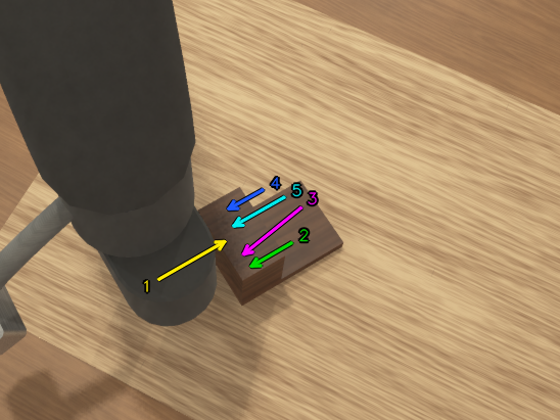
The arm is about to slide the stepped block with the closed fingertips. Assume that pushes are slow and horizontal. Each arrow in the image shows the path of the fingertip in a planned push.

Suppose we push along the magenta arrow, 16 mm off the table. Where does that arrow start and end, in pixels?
From (301, 207) to (243, 254)

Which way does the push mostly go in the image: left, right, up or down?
left

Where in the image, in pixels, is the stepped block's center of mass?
(251, 244)

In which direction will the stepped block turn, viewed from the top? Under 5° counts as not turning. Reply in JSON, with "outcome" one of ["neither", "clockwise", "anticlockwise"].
{"outcome": "neither"}
